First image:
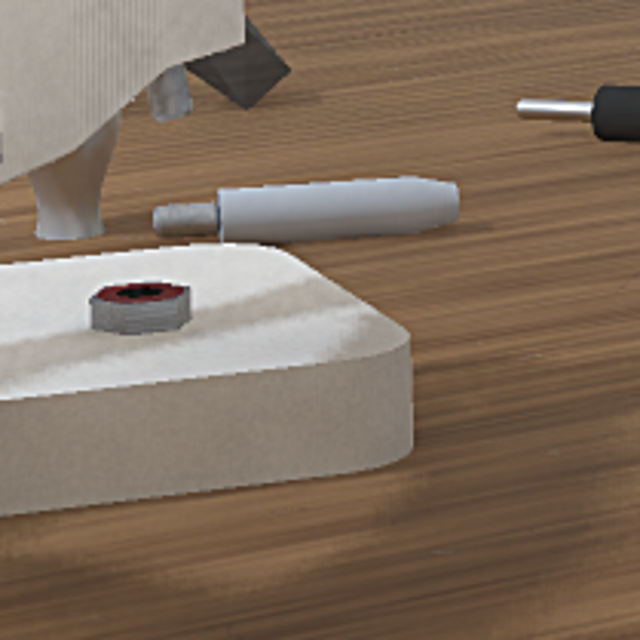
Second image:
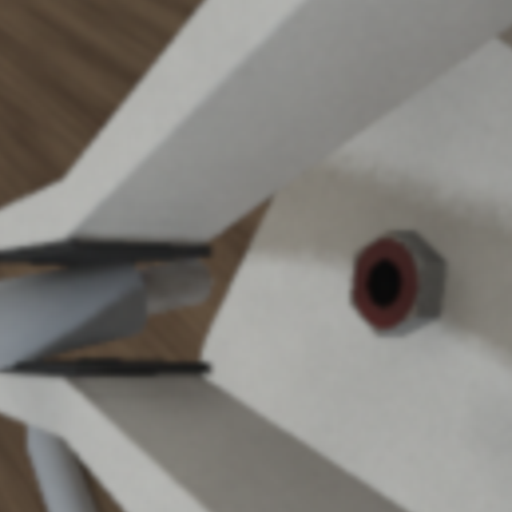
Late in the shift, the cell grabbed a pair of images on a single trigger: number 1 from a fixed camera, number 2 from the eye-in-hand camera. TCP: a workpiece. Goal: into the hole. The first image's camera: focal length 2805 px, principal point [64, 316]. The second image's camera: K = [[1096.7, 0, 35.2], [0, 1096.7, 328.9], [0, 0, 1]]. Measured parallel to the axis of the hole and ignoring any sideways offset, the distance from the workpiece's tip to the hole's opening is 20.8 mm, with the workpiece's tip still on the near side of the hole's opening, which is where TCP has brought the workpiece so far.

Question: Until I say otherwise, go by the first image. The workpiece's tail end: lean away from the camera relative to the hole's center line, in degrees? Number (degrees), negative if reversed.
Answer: 7
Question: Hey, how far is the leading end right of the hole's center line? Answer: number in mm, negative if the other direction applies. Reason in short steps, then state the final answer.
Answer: Leading end at [174, 118], hole at [140, 292]
Gap along the axis ≈ 20.8 mm
Pushed straight in, it lands at [182, 279]
Its miss has a component of 43.5 px right
Scale that way ≈ 7.82 px/mm
Offset = 43.5 / 7.82 = 5.6 mm
So: 5.6
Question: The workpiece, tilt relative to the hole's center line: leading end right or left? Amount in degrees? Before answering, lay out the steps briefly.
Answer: Leading end at [174, 118]
10 mm back along its center line: [157, 41]
If it were straight, that would be at [170, 40]
The difference has a component of 13.0 px left
At about 7.9 px/mm, that's 13.0 / 7.9 = 1.6 mm
Its tail end leans asin(1.6 / 10) = 9° that way, so its leading end points right
So: Right, 9°
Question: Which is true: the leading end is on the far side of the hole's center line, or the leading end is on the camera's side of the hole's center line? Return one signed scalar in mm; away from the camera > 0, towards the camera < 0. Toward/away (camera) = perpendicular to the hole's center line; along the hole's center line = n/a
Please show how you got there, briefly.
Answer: The first image: leading end at [174, 118], hole at [140, 292]
The second image: leading end at [202, 278], hole at [384, 283]
Let g be the gap along the axis, d the offset away from the first image's camera, and s the offset to the right in the first image
s ≈ 5.6 mm
In the first image it looks 21.7 mm out along the axis: 0.98 g + 0.22 d = 21.7
In the second image it looks -0.1 mm across the axis (down is positive): 0.64 d - 0.77 s = -0.1
Solving: g = 20.7 mm, d = 6.6 mm
So: 6.6
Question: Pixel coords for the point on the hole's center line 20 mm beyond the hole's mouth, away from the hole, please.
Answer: [131, 136]
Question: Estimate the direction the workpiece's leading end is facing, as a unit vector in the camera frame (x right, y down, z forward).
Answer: [0.22, 0.97, 0.09]
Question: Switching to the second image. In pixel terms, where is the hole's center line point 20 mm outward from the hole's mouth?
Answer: [251, 280]
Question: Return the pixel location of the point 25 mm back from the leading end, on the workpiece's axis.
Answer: [18, 320]
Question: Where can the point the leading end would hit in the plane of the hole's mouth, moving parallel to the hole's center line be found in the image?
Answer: [336, 281]
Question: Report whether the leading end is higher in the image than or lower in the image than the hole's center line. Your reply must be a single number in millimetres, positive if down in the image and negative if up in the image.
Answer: -0.1
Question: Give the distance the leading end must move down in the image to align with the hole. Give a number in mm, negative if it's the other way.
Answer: 0.1
